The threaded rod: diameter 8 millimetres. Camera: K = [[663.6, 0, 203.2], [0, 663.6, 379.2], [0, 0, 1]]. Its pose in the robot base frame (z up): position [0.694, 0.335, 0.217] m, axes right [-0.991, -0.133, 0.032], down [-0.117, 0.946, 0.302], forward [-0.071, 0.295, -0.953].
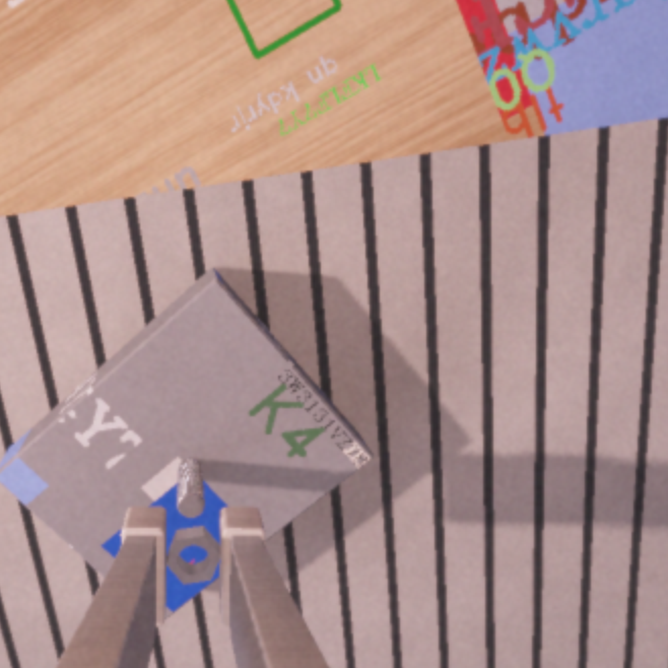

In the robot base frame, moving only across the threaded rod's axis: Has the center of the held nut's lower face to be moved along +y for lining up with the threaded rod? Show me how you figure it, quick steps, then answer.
Move right ≈ -0.3 mm, along [-0.99, -0.16, 0.00]
Move farther from the camera ≈ -8.5 mm, along [-0.16, 0.99, 0.00]
y: -0.3 × -0.16 + -8.5 × 0.99 = -8.4 mm
Final answer: no
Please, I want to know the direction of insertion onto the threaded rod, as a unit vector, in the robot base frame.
[0.00, 0.00, -1.00]
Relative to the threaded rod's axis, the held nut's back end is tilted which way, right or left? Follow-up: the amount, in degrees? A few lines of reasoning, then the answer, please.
Leading end at [193, 549]
10 mm back along its center line: [193, 566]
If it were straight, that would be at [194, 569]
The difference has a component of 0.6 px left
At about 3.84 px/mm, that's 0.6 / 3.84 = 0.2 mm
Its back end leans asin(0.2 / 10) = 1° that way, so its leading end points right
Final answer: 1 deg left
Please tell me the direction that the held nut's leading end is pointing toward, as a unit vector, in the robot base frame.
[-0.03, 0.11, -0.99]
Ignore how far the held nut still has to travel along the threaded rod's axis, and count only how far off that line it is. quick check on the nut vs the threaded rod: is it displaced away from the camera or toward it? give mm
away from the camera, 8.5 mm
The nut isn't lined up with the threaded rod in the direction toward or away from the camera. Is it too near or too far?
Too far
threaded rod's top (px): [191, 506]
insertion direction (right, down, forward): [-0.03, -0.30, 0.95]
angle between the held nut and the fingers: 0 deg
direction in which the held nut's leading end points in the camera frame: [-0.01, -0.19, 0.98]
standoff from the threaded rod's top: 8.6 mm
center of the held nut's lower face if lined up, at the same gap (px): [191, 521]
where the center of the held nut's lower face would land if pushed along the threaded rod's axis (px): [193, 532]
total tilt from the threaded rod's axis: 6 deg
